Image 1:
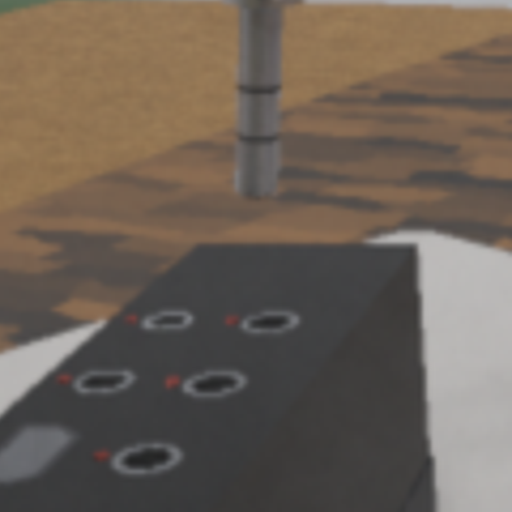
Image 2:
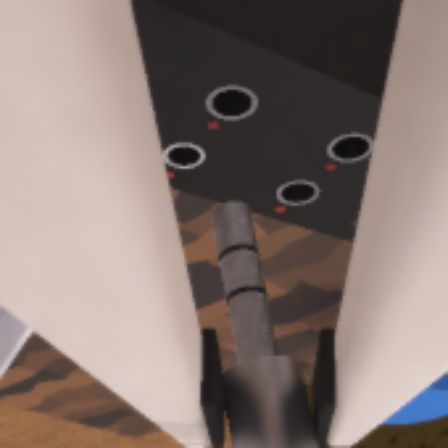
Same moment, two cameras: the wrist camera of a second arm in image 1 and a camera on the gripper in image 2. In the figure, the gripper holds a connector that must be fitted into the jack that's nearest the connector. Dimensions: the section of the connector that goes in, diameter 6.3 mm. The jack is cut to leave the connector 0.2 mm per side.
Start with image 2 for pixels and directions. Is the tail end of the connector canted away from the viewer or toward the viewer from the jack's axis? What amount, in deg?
5° toward
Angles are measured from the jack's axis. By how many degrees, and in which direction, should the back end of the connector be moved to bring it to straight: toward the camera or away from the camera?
5°, away from the camera
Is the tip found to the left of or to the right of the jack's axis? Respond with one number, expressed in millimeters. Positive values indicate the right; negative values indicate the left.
-1
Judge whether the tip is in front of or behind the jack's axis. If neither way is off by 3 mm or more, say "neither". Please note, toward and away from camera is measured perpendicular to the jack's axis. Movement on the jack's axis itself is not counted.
neither
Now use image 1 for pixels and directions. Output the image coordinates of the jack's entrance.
(270,322)
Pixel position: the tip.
(256,194)
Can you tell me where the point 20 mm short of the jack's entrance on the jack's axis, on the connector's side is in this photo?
(259,196)
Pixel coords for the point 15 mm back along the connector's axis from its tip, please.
(258,98)
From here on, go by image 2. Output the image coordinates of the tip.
(230,208)
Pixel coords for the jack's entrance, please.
(231,103)
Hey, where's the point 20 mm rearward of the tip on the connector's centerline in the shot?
(250,316)
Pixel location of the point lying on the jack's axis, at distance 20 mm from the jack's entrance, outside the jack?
(238,208)
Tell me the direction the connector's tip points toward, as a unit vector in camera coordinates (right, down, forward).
[-0.17, -0.92, 0.35]
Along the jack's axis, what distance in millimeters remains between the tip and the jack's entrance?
20 mm
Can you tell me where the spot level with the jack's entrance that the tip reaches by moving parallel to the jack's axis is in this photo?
(224,103)
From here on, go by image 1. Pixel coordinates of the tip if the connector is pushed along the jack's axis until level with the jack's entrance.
(267,320)
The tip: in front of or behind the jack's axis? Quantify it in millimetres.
1 mm behind
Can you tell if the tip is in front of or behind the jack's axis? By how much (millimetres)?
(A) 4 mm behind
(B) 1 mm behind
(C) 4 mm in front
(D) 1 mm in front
B
